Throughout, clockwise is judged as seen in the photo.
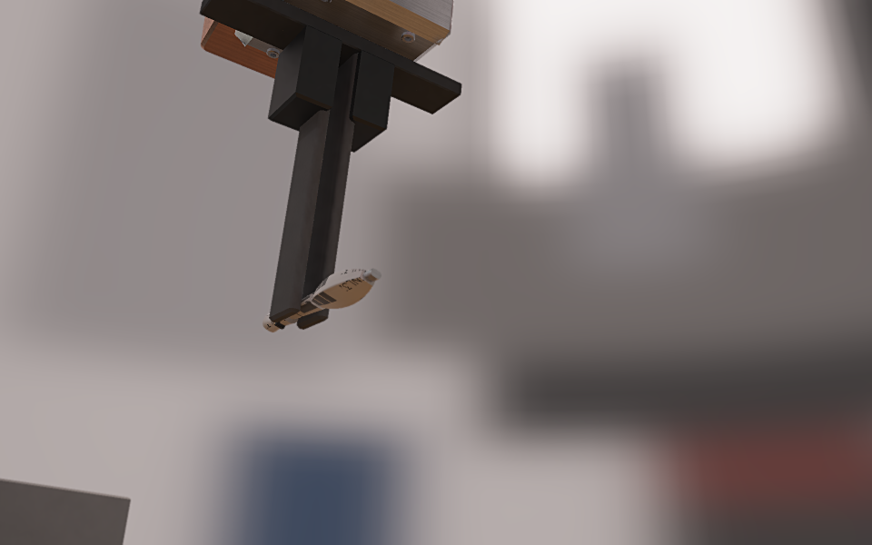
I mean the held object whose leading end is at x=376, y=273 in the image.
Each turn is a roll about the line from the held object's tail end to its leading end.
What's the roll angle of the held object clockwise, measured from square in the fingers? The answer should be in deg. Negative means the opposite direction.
+17
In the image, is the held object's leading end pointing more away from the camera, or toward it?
Toward
